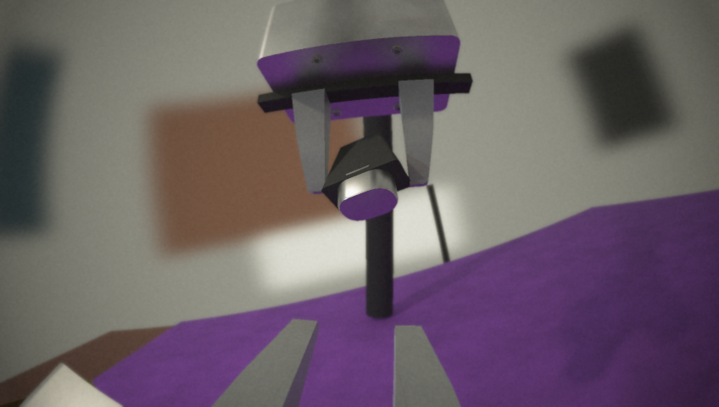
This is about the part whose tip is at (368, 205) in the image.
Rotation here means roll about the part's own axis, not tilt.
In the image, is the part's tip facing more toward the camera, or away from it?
Toward
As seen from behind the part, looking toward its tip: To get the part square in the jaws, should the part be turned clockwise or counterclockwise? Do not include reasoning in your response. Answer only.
Counterclockwise
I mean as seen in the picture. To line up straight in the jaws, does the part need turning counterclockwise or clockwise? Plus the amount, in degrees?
Clockwise, 19 degrees
